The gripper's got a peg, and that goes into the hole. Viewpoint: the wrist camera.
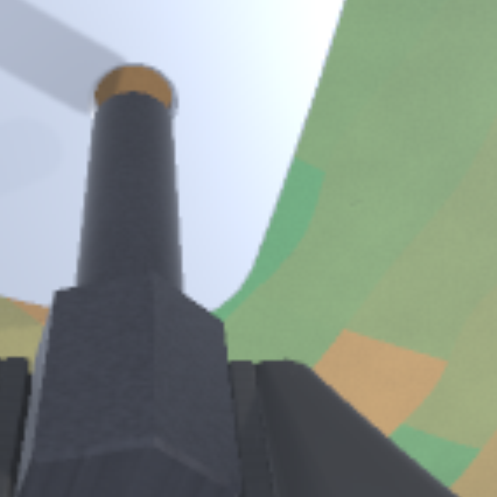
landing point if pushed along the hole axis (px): (133, 102)
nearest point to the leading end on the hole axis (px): (132, 127)
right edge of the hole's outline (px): (172, 103)
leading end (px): (132, 126)
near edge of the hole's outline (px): (133, 68)
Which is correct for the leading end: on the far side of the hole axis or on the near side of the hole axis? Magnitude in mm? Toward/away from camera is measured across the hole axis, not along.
0 mm
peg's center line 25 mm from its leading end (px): (130, 225)
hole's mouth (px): (133, 103)
